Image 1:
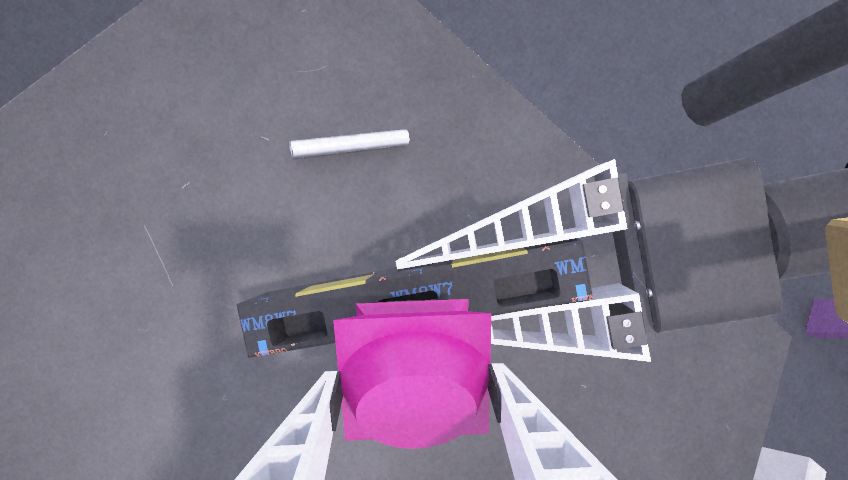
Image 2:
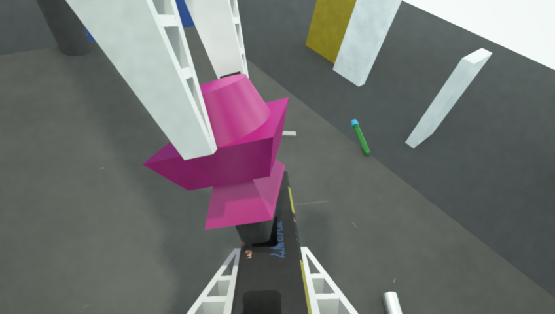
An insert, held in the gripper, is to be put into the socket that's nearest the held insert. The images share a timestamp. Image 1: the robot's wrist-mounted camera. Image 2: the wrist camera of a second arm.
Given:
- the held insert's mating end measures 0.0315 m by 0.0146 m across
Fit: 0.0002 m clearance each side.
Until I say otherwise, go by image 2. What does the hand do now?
Tilt the insert's rear end 15° right and 5° away from the camera, pivoting on its leading end. Roll it 10° counterclockwise, as seen from its rear end. Shift the insert 1.2 mm right and 2.3 mm away from the camera. Then guide it straight in.
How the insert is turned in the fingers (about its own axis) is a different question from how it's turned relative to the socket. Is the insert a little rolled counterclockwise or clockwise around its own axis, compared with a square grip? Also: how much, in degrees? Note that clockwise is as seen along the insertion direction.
0°
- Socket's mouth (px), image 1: (408, 309)
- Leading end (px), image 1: (412, 312)
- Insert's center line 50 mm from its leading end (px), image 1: (414, 368)
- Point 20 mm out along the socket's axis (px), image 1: (403, 318)
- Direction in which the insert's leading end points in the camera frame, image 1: [-0.04, -0.30, 0.95]
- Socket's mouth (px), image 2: (263, 229)
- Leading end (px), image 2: (261, 225)
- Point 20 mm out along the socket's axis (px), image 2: (263, 196)
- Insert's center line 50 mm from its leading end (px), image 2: (231, 140)
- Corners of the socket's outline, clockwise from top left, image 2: (251, 215), (276, 214), (278, 246), (248, 247)
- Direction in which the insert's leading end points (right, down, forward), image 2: [0.26, 0.89, 0.38]
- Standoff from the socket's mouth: 4.0 mm
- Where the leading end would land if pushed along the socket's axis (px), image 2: (261, 231)
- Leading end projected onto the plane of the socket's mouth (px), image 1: (413, 310)
